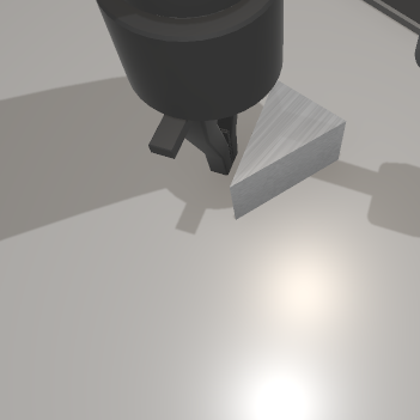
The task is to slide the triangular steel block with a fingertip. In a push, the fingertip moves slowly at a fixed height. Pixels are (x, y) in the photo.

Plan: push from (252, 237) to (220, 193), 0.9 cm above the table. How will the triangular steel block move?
It slides, and turns clockwise by about 30° (seen from above).
